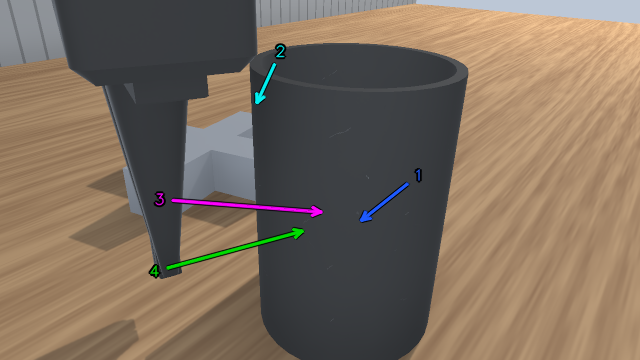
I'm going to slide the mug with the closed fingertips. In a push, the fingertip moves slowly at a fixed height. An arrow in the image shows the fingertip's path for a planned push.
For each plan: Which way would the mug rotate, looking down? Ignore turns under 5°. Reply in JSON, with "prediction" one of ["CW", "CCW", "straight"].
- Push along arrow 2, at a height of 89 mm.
{"prediction": "CCW"}
